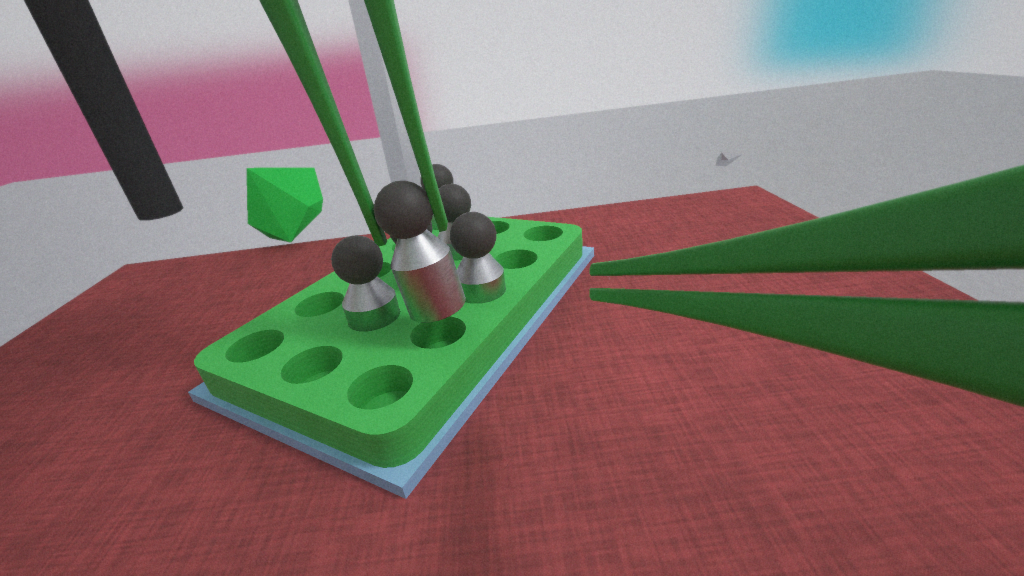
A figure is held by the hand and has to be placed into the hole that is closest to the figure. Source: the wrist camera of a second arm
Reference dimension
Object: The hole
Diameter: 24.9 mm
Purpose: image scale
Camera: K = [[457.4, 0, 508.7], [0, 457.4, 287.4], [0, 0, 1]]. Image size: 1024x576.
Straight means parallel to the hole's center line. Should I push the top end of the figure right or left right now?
Right

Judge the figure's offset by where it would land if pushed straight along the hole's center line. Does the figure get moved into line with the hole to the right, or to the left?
left

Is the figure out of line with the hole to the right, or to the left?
right

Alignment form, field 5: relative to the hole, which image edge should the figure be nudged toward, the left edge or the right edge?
Left edge

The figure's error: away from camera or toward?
Toward the camera.

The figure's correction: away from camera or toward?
Away from the camera.

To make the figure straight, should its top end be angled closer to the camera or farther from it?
It should be angled closer to the camera.
